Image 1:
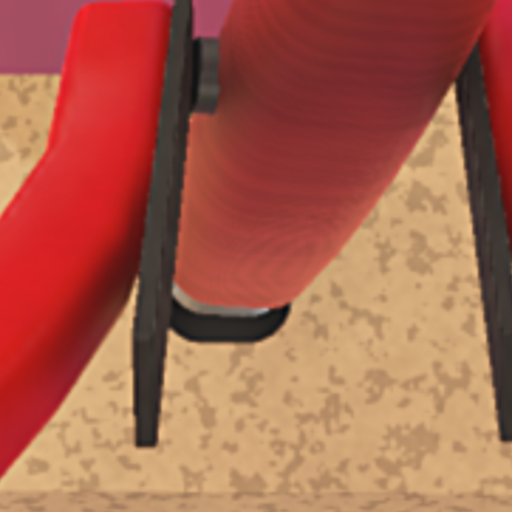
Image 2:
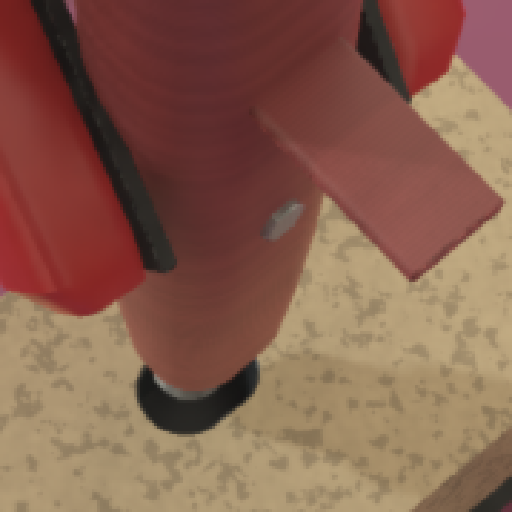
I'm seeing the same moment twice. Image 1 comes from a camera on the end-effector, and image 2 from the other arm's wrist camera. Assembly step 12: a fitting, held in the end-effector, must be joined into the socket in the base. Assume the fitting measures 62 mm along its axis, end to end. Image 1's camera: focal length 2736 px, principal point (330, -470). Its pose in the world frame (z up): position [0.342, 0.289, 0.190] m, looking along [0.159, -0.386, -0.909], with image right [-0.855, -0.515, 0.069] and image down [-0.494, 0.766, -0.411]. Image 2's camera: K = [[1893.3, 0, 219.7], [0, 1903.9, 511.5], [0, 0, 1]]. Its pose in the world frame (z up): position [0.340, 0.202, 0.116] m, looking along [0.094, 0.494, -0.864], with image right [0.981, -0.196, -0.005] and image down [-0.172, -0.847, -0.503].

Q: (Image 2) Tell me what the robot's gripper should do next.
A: Swing the fitting's tail end 5° right and 7° farther from the camera, pivoting on its tip. Then slide it straight in.

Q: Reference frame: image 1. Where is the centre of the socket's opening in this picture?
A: (224, 297)

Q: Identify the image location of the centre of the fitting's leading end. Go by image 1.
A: (224, 280)

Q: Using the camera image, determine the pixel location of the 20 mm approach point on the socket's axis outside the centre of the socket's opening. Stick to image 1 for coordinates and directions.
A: (238, 162)

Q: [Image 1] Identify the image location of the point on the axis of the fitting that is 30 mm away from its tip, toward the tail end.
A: (330, 65)

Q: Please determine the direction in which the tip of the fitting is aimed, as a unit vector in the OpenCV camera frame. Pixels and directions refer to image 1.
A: [-0.21, 0.57, 0.79]

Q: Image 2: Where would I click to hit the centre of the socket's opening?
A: (198, 380)

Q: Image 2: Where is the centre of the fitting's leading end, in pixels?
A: (205, 353)

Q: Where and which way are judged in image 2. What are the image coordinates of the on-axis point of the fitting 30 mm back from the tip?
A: (216, 100)

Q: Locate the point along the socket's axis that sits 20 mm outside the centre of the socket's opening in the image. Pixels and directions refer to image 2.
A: (247, 208)

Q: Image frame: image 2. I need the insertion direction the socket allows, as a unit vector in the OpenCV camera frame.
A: [-0.13, 0.36, 0.92]

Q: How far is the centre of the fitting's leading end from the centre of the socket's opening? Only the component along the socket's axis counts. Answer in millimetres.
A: 3.2 mm

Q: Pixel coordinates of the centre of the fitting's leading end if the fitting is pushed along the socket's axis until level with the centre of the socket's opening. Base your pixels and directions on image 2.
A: (198, 376)

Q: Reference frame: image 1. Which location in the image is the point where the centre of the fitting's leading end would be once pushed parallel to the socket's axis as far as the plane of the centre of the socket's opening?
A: (222, 299)
